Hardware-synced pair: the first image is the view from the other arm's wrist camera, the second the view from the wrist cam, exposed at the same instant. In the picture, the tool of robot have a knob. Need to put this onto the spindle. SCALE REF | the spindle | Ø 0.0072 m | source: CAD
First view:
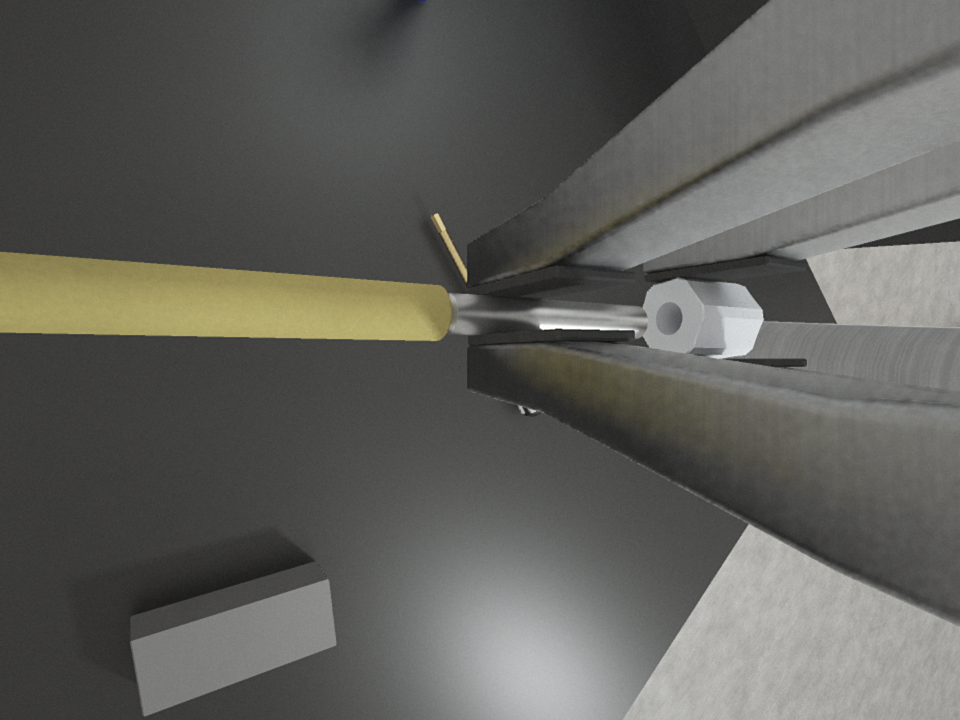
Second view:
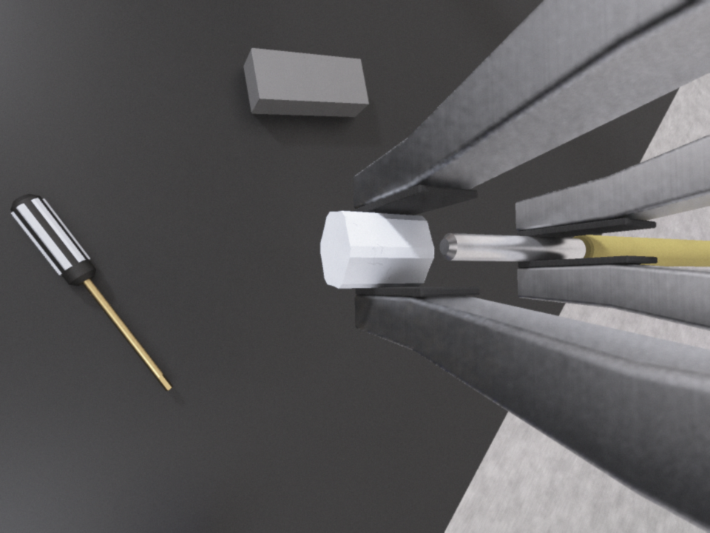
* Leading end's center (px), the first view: (668, 318)
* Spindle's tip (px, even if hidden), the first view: (639, 322)
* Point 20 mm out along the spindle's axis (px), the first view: (699, 325)
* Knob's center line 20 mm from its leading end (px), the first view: (723, 321)
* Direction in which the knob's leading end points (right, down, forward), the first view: [-0.84, 0.00, -0.55]
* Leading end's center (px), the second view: (413, 250)
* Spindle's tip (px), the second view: (444, 246)
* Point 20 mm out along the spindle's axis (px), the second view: (375, 244)
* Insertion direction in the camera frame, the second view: [0.91, 0.00, 0.41]
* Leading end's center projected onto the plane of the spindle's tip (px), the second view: (444, 251)
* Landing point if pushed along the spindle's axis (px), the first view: (640, 317)
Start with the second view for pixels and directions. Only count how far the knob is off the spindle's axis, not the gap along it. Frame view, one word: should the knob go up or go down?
up
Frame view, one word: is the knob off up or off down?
down
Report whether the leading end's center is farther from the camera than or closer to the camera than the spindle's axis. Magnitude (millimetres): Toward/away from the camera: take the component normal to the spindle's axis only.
Closer, 0.2 mm
